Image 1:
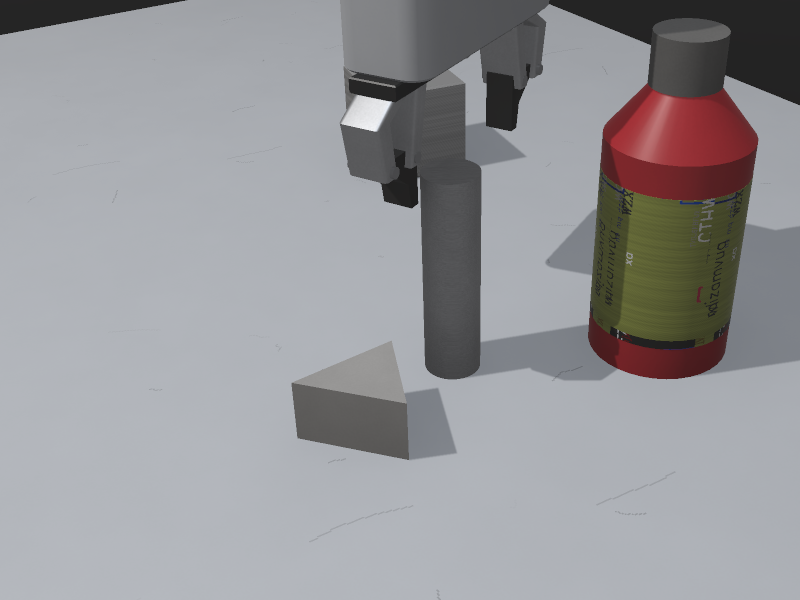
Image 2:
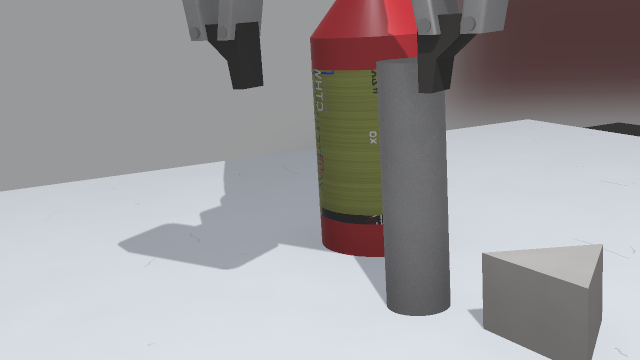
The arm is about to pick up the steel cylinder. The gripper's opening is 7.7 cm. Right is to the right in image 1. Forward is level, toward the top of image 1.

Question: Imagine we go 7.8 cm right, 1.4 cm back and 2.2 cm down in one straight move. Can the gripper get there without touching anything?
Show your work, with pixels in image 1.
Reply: Path of the gripper's tip: (454, 161) to (648, 219)
Height above the table: 8.2 cm to 6.0 cm
After 0.7 cm, a finger hits the steel cylinder at (435, 208).
Answer: No
